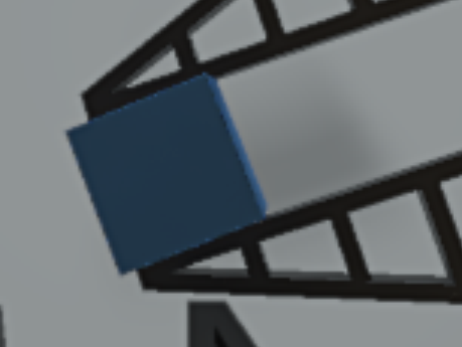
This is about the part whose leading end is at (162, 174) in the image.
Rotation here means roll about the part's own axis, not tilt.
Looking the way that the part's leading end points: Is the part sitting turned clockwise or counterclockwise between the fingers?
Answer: Clockwise
